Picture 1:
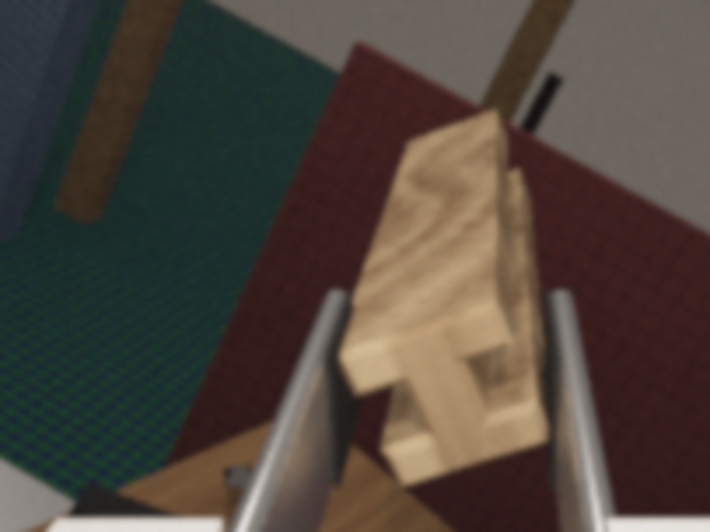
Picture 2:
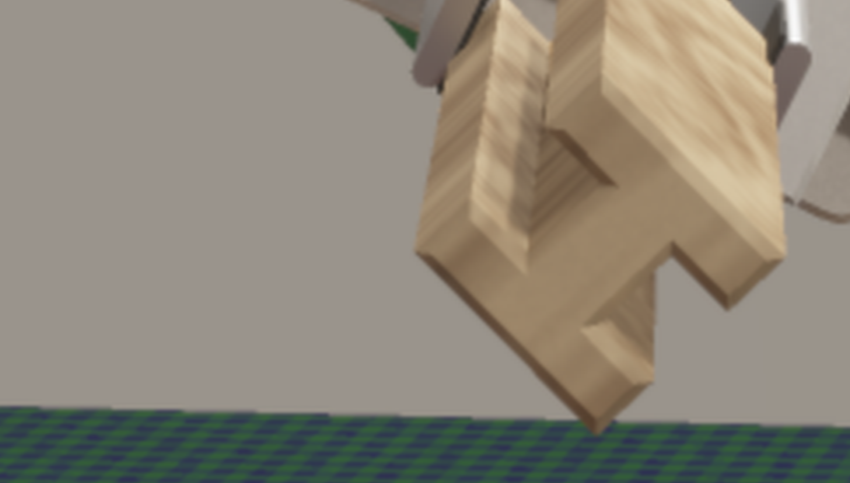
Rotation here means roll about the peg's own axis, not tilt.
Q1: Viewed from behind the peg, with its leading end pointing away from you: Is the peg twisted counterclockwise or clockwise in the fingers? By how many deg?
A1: counterclockwise, 21 degrees

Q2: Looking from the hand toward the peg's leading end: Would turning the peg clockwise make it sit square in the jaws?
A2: yes

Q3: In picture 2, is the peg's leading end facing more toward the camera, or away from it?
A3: toward

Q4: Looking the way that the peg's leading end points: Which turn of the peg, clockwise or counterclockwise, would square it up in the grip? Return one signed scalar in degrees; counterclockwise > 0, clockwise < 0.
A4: -21
